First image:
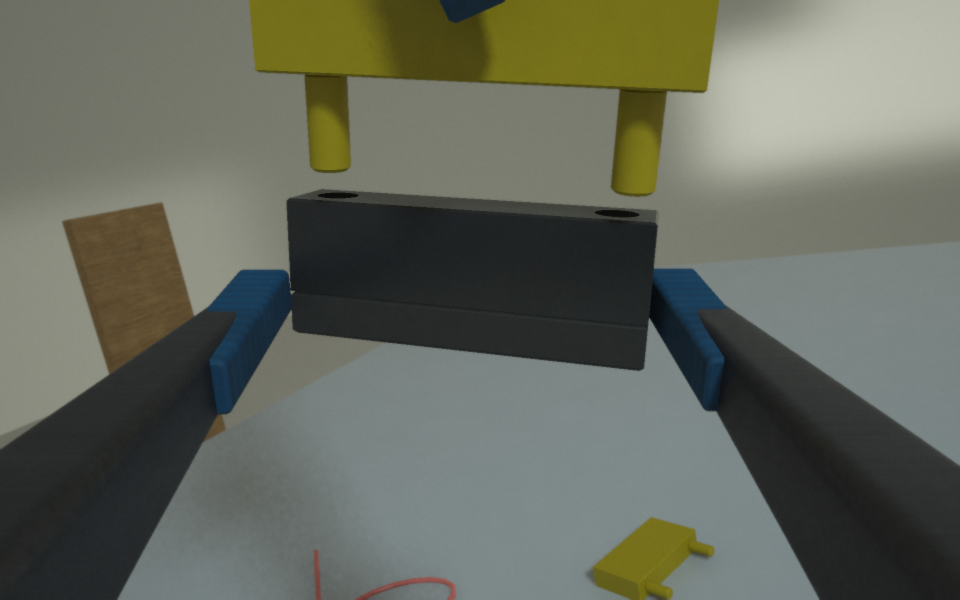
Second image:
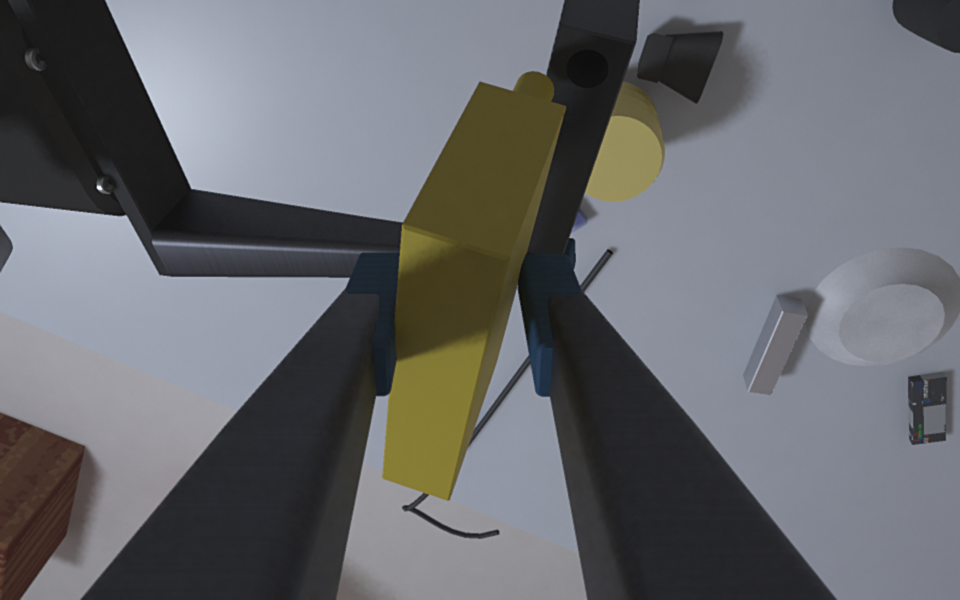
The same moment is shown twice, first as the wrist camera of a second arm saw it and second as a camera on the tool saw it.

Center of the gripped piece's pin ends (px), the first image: (475, 180)
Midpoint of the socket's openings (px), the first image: (471, 204)
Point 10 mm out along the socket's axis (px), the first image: (472, 142)
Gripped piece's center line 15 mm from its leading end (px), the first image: (477, 79)
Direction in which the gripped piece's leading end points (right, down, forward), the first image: [-0.02, 0.93, 0.37]
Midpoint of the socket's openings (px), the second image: (554, 179)
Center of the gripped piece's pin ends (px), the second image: (511, 195)
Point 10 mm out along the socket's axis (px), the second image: (548, 212)
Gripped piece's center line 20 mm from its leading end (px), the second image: (482, 265)
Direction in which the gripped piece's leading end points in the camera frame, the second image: [0.28, -0.71, 0.65]
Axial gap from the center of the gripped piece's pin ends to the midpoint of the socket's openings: 4.9 mm
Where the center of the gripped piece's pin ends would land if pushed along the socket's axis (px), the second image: (515, 179)
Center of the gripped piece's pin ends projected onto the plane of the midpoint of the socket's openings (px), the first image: (474, 211)
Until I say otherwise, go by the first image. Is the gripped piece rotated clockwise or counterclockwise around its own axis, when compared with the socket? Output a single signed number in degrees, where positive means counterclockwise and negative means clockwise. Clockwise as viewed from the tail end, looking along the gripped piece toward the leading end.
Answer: +1
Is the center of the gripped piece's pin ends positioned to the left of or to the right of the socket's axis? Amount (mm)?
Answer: 0.5 mm right
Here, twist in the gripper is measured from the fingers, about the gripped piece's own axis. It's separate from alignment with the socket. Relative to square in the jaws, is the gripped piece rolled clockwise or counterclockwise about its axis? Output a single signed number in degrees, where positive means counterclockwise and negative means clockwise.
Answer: -7
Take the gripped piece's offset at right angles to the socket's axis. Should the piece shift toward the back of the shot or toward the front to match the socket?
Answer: Toward the back
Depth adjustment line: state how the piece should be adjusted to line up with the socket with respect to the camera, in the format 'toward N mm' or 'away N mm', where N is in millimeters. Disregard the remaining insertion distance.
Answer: away 7.8 mm
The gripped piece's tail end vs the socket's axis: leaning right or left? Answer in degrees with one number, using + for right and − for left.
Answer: 0
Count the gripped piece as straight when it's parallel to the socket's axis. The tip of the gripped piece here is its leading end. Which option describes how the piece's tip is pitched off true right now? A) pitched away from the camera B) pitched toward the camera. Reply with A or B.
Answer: A
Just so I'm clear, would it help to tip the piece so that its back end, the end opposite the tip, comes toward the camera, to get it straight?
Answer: No
